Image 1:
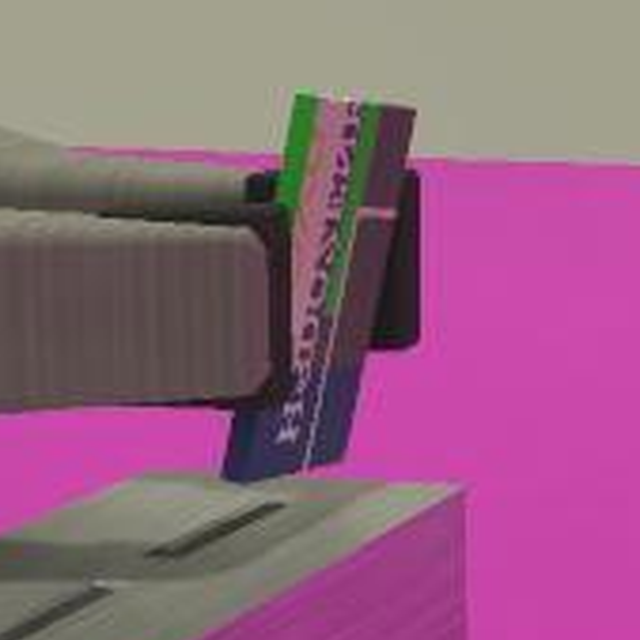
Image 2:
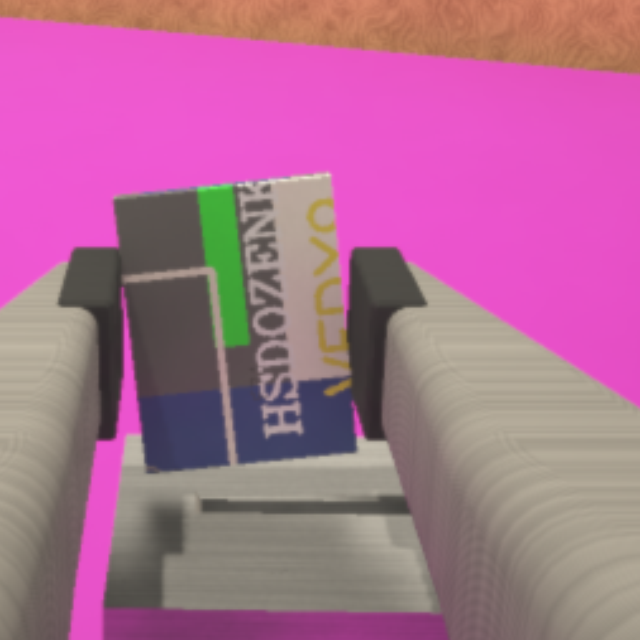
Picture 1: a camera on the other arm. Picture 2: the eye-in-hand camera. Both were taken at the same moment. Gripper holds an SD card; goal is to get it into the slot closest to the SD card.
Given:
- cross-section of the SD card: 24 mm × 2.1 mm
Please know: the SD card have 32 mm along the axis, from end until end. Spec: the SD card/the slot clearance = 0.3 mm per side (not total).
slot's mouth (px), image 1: [223, 525]
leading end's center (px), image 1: [284, 471]
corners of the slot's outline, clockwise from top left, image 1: [145, 555], [266, 496], [294, 498], [175, 558]
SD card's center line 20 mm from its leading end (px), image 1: [330, 242]
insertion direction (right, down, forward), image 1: [0.06, 0.97, 0.22]
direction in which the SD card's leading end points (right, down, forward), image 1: [-0.16, 0.96, 0.22]
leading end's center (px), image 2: [251, 460]
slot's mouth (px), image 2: [310, 503]
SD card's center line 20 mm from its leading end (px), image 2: [232, 290]
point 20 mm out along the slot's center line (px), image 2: [316, 343]
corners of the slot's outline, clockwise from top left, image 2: [200, 495], [418, 498], [422, 512], [200, 509]
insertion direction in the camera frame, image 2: [0.00, 0.96, 0.30]
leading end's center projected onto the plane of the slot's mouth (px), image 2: [250, 487]
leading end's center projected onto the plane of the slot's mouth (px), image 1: [285, 512]

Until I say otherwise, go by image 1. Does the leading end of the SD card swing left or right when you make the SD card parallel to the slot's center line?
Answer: right

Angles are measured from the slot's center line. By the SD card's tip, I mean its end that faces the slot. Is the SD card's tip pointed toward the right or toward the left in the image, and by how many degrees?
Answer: Toward the left, 12°

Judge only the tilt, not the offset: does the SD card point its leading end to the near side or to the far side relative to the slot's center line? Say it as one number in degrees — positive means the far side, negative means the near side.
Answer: -2

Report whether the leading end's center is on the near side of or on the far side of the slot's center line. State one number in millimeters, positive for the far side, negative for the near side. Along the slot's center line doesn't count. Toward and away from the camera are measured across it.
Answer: +5

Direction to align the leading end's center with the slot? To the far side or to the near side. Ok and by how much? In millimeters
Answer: 5 mm to the near side

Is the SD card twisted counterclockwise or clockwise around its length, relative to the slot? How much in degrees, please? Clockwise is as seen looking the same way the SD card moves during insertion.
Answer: 1° counterclockwise

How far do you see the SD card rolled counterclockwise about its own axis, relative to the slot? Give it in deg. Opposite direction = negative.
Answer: +1

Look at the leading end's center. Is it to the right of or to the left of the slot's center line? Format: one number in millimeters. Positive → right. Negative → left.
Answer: +5

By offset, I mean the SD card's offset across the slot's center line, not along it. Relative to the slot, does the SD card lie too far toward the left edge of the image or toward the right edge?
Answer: It lies too far toward the right edge.

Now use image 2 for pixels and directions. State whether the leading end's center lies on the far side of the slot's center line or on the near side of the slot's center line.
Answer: far side

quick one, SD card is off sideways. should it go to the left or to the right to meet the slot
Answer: to the right

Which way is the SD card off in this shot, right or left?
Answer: It's off to the left.
